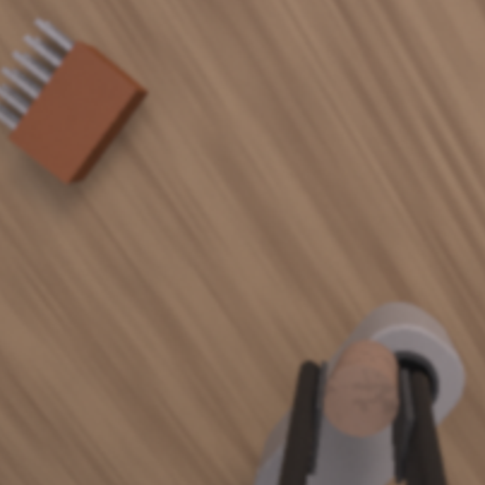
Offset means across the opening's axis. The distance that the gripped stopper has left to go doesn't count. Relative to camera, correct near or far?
Far

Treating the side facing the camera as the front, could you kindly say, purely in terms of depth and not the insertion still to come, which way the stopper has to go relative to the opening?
Toward the back

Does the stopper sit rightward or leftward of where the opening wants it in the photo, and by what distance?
Leftward, 8.5 mm

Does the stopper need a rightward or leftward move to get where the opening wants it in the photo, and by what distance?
Rightward, 8.5 mm

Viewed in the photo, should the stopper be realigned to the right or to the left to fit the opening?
Right

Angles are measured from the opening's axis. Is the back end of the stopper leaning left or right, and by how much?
Left, 6°

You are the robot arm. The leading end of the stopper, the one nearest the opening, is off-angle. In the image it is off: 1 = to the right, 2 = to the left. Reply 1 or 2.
1
